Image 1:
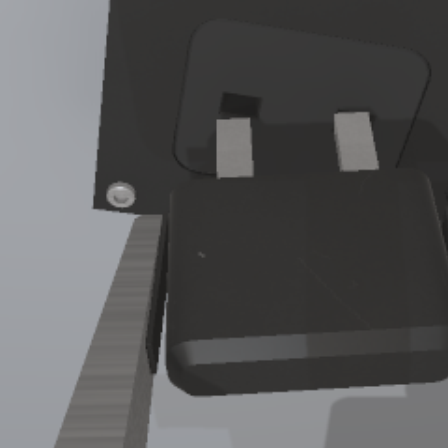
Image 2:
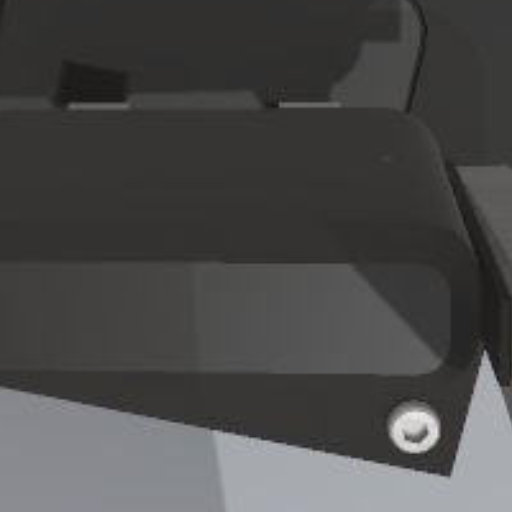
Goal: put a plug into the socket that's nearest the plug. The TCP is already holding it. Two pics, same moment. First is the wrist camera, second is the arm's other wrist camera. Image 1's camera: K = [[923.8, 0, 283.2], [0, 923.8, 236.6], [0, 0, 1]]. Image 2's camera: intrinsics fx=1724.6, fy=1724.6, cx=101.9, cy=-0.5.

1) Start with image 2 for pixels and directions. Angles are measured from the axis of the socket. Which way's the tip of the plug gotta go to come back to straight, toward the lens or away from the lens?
Toward

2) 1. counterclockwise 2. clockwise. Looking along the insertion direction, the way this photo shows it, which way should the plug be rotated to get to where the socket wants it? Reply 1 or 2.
2

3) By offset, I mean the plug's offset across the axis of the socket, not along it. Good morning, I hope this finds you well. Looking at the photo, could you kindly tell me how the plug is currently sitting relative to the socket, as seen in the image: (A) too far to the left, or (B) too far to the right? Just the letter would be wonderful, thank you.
B

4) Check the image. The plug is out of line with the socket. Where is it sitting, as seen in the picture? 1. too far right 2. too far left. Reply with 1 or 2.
1

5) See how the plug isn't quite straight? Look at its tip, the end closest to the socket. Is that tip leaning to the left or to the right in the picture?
Right

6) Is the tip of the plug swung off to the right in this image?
Yes.
